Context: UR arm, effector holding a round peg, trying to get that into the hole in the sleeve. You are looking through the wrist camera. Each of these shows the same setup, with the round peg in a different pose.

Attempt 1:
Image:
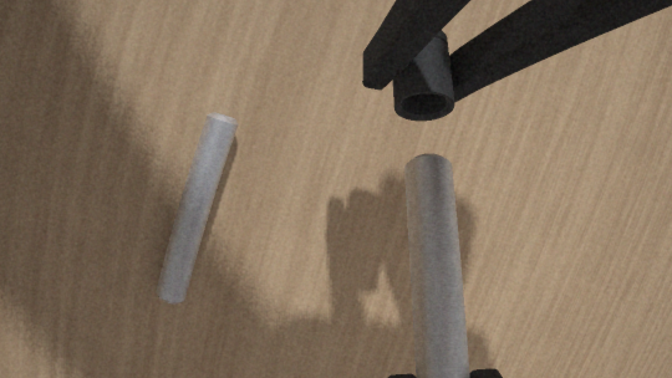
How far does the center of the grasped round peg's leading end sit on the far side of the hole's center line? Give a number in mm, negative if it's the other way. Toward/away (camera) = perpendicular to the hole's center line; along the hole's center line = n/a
-17
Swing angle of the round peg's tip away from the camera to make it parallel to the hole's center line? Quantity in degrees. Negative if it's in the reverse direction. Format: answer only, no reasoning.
-6

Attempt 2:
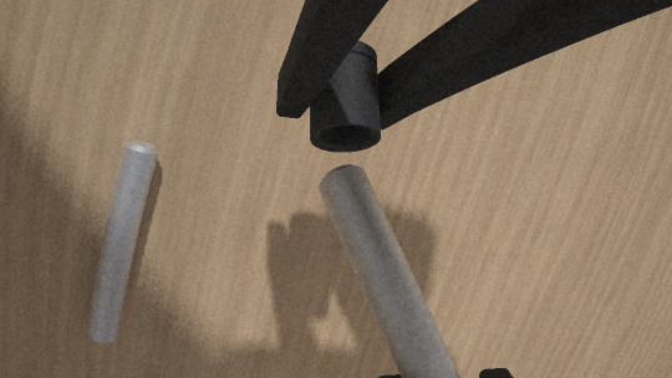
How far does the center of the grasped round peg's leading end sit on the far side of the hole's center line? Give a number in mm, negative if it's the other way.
-1
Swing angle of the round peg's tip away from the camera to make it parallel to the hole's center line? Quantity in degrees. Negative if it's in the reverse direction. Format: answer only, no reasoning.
-5
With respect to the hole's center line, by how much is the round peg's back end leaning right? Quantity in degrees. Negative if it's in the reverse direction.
20

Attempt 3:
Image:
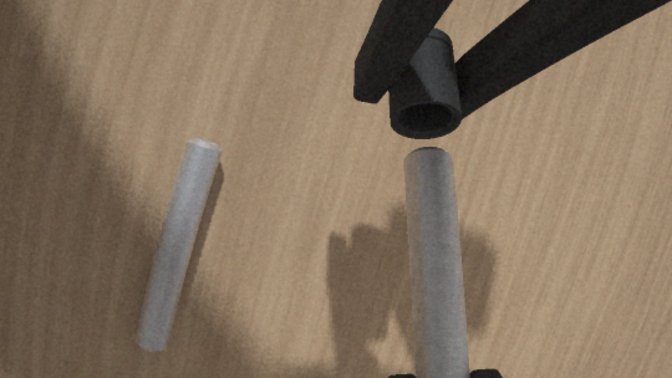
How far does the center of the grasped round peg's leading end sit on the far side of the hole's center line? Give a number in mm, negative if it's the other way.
3
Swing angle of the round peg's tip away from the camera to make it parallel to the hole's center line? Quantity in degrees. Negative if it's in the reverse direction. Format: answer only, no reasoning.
4

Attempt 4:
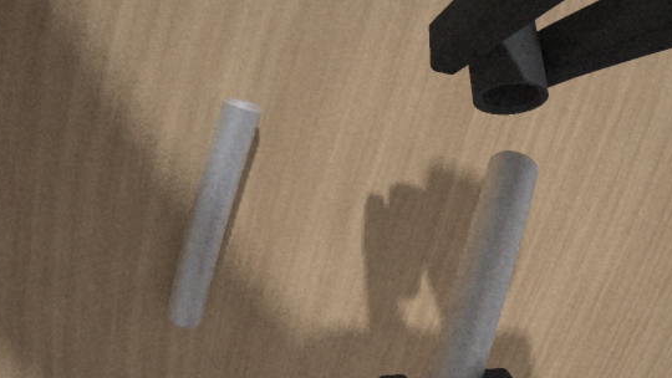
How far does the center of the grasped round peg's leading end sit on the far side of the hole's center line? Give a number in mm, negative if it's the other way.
11
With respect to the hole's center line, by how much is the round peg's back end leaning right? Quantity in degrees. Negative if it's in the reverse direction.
-20

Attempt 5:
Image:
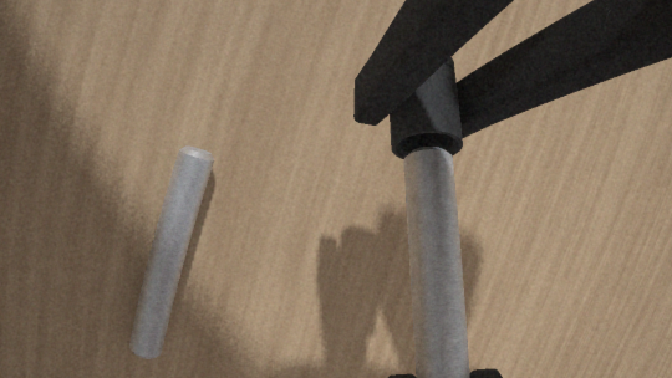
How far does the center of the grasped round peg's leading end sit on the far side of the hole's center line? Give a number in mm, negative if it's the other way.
0
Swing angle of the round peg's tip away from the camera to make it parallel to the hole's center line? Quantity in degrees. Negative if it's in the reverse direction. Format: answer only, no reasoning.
0
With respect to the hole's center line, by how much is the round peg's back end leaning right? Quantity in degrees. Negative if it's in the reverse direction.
0

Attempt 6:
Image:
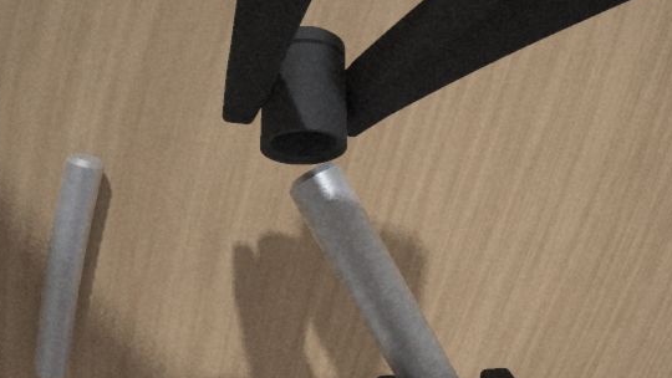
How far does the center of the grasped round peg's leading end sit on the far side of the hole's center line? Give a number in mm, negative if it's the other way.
6
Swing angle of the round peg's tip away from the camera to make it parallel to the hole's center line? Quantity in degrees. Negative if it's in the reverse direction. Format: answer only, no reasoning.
15
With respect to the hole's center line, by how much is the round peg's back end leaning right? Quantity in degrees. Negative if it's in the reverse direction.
29
